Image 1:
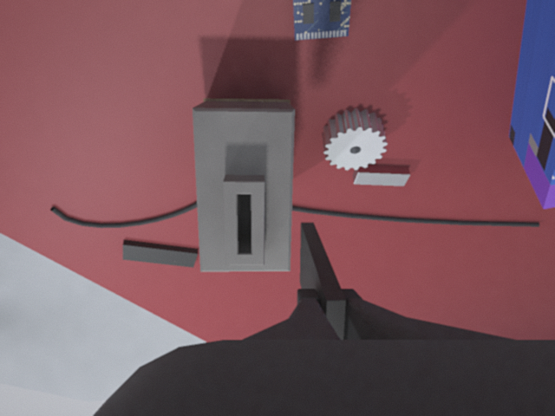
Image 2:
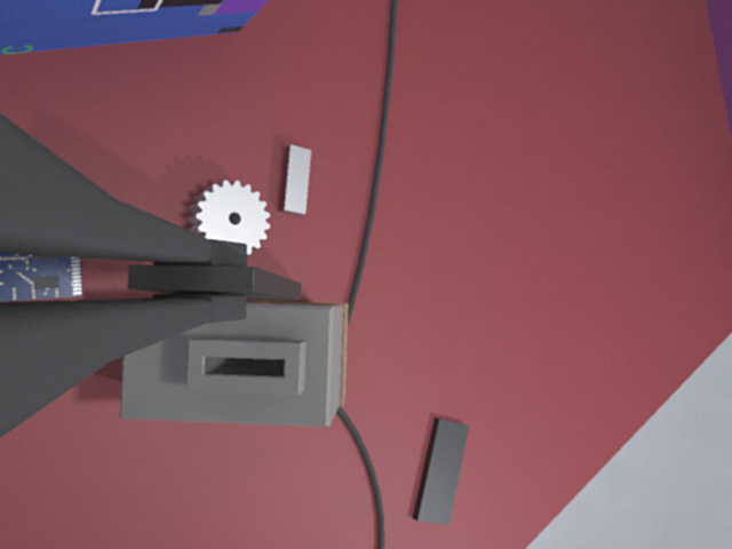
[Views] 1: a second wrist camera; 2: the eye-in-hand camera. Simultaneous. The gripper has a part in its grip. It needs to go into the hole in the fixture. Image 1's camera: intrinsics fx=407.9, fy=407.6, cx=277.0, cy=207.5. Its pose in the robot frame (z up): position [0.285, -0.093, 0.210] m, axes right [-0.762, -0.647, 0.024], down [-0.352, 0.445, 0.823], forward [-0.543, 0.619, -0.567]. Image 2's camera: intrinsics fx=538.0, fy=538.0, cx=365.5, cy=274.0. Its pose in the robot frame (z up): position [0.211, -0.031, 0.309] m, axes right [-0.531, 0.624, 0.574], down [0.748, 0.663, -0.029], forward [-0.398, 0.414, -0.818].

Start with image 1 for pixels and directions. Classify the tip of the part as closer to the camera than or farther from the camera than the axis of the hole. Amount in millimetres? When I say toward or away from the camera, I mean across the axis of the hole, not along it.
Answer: farther, 12.1 mm
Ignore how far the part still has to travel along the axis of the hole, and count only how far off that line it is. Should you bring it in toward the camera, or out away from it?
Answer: In toward the camera
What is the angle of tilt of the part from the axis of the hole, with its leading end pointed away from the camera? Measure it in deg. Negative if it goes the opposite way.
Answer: 0
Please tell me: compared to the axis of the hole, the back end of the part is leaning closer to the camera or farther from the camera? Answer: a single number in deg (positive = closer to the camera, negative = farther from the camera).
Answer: 0
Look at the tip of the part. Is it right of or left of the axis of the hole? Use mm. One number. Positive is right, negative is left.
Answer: 30.7
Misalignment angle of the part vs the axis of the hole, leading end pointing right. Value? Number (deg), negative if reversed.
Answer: -1
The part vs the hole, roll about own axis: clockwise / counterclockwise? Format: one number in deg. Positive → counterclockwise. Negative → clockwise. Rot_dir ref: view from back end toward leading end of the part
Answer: 1
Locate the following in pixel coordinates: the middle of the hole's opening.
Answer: [244, 224]
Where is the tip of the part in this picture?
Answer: [306, 252]
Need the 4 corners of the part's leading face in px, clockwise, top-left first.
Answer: [300, 222], [313, 222], [311, 281], [299, 281]
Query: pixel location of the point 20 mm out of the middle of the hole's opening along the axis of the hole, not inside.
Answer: [242, 239]
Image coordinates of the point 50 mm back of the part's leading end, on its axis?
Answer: [322, 305]
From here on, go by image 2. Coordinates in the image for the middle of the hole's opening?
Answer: [243, 366]
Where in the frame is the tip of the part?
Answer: [259, 290]
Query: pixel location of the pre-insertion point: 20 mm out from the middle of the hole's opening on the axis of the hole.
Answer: [229, 372]
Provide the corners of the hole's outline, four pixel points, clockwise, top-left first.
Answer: [204, 356], [283, 359], [283, 377], [203, 374]
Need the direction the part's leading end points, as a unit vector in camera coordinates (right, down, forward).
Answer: [0.04, 0.07, 1.00]
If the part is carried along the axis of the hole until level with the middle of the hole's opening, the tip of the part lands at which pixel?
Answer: [268, 291]
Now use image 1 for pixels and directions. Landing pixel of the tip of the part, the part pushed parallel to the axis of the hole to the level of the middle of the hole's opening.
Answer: [303, 240]
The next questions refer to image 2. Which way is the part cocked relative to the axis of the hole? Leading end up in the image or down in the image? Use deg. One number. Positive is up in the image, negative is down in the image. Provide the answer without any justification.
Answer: -1
